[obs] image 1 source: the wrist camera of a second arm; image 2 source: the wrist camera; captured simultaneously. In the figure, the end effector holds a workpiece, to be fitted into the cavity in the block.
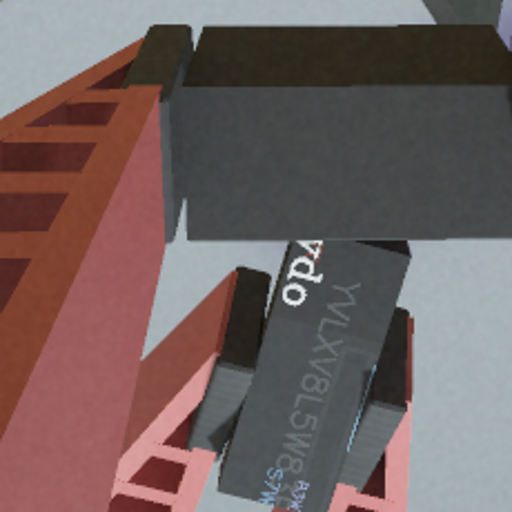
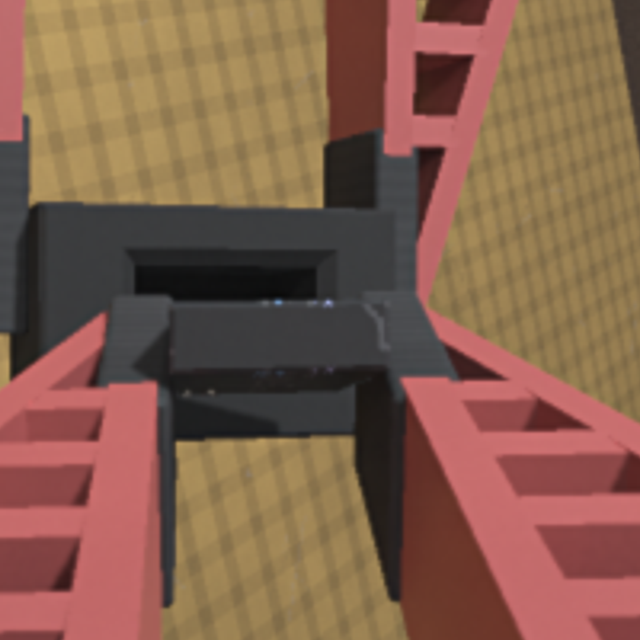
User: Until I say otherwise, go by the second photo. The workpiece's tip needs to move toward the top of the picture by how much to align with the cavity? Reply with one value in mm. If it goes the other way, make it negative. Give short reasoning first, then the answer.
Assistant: Leading end at (256, 368), cavity at (233, 311)
Gap along the axis ≈ 7.5 mm
Pushed straight in, it lands at (233, 367)
Its miss has a component of 56.3 px toward the bottom of the picture
Scale that way ≈ 9.38 px/mm
Offset = 56.3 / 9.38 = 6.0 mm
Answer: 6.0

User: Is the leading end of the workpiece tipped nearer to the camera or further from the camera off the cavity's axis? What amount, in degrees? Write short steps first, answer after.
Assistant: Leading end at (256, 368)
30 mm back along its center line: (271, 347)
If it were straight, that would be at (375, 370)
The difference has a component of 96.9 px nearer to the camera
At about 11.5 px/mm, that's 96.9 / 11.5 = 8.4 mm
Its rear end leans asin(8.4 / 30) = 16° that way, so its leading end points further from the camera
Answer: Further, 16°

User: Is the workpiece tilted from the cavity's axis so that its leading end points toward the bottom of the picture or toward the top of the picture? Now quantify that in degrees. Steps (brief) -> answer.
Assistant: Leading end at (256, 368)
30 mm back along its center line: (271, 347)
If it were straight, that would be at (375, 370)
The difference has a component of 27.3 px toward the top of the picture
At about 12.37 px/mm, that's 27.3 / 12.37 = 2.2 mm
Its rear end leans asin(2.2 / 30) = 4° that way, so its leading end points toward the bottom of the picture
Answer: Down, 4°

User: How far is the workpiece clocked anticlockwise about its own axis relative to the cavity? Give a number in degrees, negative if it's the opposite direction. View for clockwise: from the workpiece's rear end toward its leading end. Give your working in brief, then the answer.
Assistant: Across its leading end, its midline runs from (177, 369) to (335, 366)
Matched to the cavity, that would run from (177, 369) to (335, 366)
So it's rolled about 0°
Answer: 0

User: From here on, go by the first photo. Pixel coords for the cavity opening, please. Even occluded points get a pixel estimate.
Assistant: (357, 199)

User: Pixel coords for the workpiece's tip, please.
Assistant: (354, 230)

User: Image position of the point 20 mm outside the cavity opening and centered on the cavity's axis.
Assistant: (356, 337)

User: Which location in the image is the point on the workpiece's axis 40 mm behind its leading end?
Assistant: (274, 484)

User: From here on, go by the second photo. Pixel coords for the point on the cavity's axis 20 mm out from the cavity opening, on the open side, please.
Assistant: (298, 304)

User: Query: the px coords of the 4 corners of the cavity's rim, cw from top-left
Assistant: (138, 264), (322, 265), (324, 356), (139, 358)

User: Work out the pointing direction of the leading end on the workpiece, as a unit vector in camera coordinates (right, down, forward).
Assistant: [-0.03, 0.13, 0.99]

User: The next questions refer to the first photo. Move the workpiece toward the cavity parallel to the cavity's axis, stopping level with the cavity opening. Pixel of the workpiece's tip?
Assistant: (355, 180)
